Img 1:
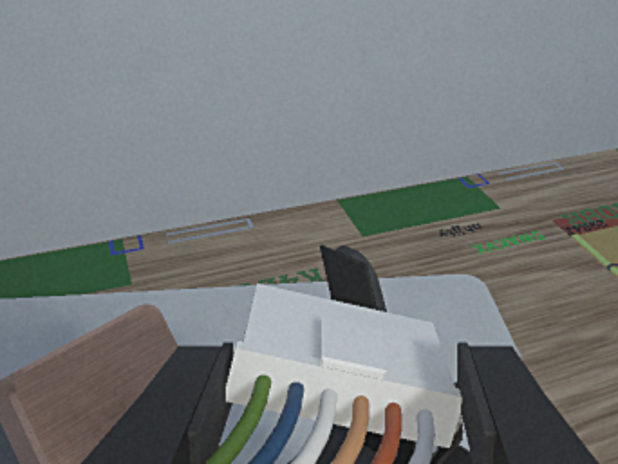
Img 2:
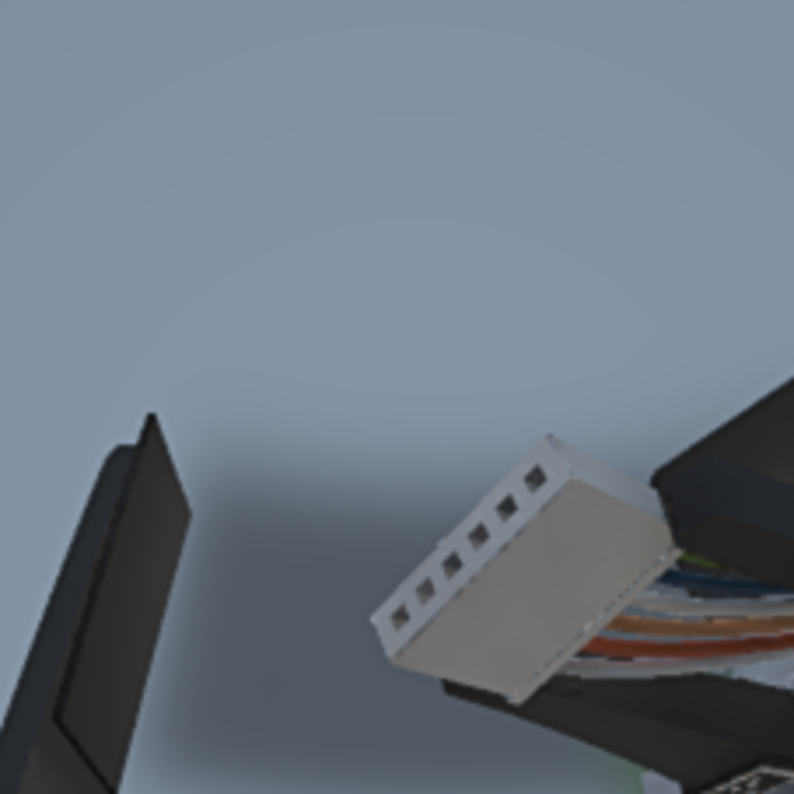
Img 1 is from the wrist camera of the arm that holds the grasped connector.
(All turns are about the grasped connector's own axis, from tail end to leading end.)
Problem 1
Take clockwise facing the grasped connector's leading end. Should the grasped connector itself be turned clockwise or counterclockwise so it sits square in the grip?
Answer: clockwise
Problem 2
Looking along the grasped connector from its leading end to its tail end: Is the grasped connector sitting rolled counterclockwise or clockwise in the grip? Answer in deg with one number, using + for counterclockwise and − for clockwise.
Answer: +15
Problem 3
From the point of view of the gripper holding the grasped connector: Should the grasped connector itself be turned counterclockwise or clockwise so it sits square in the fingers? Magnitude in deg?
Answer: counterclockwise, 15°
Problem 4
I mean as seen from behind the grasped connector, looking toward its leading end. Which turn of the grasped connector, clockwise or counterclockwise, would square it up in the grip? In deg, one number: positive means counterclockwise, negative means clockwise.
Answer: +15
